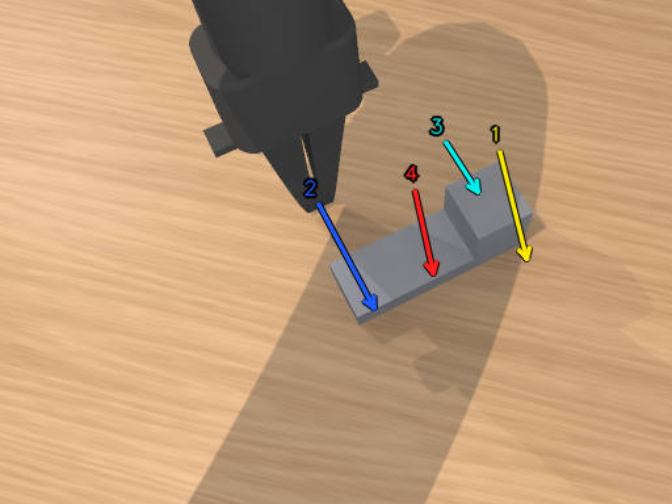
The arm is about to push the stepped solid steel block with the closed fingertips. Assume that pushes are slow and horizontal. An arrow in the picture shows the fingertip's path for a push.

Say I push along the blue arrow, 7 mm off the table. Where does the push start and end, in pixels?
From (318, 204) to (374, 308)

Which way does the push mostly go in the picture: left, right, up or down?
down

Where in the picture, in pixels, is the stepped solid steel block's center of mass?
(448, 238)

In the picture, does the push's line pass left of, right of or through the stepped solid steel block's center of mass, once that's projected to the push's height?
Left of it

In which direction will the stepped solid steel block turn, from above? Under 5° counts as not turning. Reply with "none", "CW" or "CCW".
CCW
